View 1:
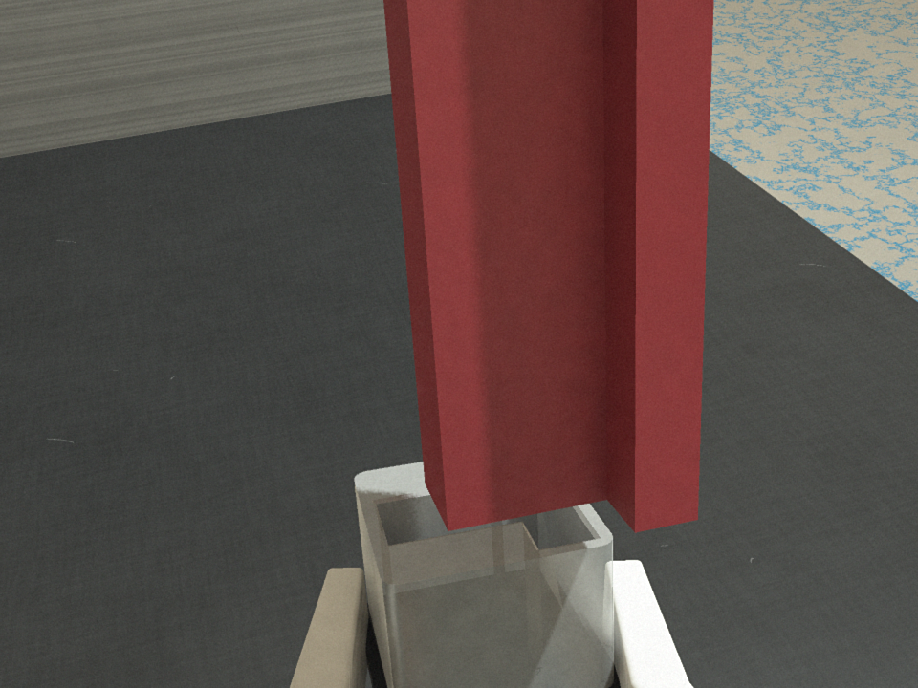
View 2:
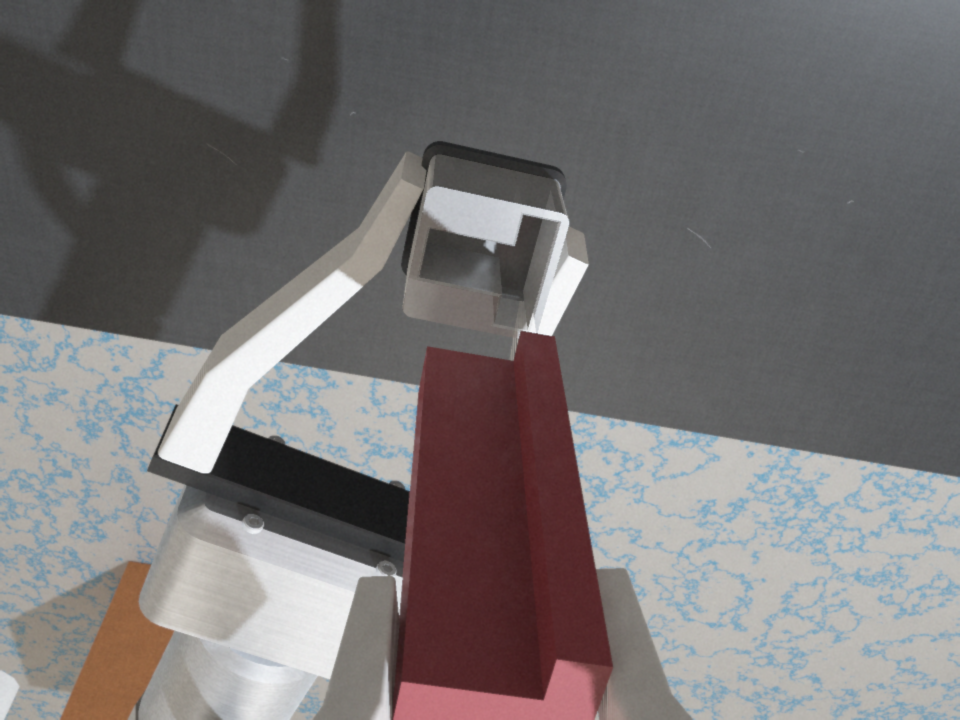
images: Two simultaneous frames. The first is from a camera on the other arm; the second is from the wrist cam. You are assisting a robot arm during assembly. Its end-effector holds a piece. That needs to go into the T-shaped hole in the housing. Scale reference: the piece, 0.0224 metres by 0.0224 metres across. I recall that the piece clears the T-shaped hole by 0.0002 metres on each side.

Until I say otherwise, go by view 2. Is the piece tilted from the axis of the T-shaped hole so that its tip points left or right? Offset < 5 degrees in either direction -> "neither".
neither
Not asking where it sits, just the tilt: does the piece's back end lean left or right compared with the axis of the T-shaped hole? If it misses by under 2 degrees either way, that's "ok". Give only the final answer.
ok
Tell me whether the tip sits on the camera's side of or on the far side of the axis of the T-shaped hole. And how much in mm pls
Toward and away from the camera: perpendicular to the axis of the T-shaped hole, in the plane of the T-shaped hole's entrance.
17.8 mm to the far side
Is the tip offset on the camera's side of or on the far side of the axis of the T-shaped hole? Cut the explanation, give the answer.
Far side
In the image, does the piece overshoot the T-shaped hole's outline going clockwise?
No.
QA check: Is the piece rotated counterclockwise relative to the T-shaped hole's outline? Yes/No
Yes
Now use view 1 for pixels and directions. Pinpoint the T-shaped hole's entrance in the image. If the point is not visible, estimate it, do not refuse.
(474, 505)
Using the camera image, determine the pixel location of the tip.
(543, 485)
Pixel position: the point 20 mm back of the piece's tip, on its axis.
(536, 297)
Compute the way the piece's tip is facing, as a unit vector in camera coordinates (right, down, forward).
[0.06, 0.93, 0.35]
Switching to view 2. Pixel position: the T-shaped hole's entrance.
(484, 266)
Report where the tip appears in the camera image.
(482, 378)
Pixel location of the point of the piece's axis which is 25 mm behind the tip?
(484, 454)
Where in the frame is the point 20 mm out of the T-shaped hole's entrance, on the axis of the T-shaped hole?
(485, 312)
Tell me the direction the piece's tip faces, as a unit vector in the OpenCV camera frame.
[-0.01, -0.47, 0.88]
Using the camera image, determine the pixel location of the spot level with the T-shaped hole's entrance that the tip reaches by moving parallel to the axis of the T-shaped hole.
(481, 350)
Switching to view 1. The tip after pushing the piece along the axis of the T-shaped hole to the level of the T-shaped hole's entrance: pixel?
(546, 579)
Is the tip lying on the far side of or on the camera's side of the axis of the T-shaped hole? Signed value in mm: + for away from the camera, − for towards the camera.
-16.0
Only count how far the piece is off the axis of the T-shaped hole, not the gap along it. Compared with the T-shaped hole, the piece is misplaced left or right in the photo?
Right
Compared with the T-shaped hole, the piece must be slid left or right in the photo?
Left
